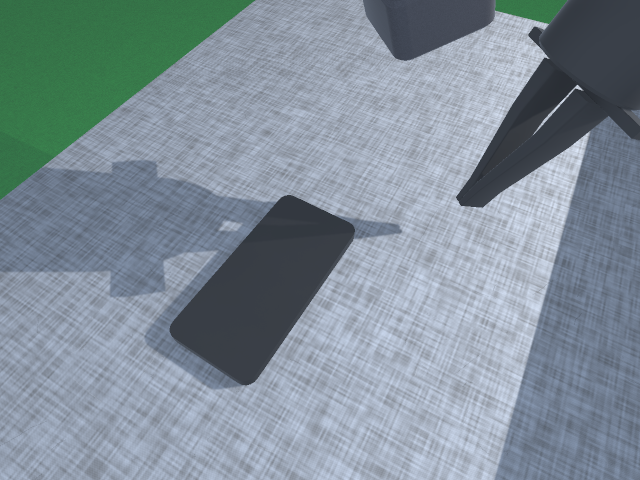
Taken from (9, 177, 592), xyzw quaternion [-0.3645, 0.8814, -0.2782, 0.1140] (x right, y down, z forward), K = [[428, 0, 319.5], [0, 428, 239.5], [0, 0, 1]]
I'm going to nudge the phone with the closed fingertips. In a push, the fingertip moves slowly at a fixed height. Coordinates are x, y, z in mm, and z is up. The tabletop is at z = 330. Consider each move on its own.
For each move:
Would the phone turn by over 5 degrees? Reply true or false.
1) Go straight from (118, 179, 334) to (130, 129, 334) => false
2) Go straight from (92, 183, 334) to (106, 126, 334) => true
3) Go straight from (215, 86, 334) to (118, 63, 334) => true
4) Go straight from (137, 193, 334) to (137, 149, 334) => false
